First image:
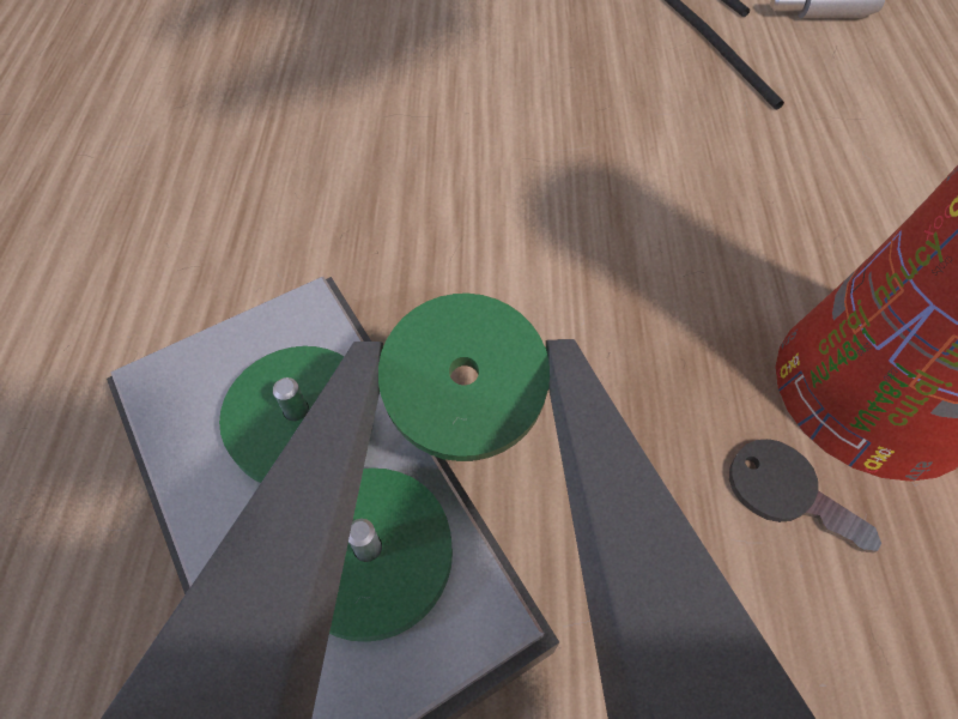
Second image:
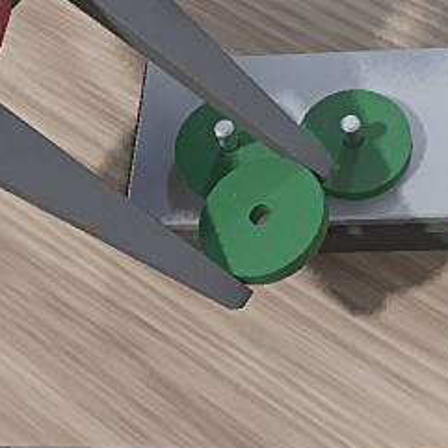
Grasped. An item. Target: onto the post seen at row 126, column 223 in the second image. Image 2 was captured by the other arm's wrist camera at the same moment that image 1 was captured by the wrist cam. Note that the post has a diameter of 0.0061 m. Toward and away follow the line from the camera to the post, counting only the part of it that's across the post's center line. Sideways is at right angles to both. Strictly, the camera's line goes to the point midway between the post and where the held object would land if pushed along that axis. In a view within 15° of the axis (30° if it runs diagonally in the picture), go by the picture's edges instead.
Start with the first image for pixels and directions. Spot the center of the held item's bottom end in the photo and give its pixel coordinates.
(464, 379)
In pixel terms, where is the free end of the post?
(359, 531)
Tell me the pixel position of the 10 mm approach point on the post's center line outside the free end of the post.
(352, 515)
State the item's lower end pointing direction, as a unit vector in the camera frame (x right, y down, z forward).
[0.00, 0.35, 0.94]
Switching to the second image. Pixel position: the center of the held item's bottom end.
(267, 224)
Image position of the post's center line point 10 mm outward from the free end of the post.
(217, 111)
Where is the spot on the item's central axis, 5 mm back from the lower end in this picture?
(261, 216)
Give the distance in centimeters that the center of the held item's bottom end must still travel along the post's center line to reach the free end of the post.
0.56 cm
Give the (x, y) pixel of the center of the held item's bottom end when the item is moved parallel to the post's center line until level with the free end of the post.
(270, 231)
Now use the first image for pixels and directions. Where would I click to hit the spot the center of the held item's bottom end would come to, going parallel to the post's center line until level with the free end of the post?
(464, 391)
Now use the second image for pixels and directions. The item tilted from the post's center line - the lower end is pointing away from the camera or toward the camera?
toward
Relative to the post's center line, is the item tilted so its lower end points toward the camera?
yes
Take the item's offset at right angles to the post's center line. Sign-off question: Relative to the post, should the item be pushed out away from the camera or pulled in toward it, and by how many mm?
Out away from the camera, 40.7 mm
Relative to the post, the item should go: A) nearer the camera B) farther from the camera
B
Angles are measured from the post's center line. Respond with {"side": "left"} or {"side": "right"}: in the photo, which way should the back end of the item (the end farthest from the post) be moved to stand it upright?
{"side": "right"}
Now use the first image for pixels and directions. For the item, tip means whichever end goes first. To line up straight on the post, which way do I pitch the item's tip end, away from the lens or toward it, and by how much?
Toward the lens, 11°
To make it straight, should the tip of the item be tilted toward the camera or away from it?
The tip should be tilted 11° toward the camera.
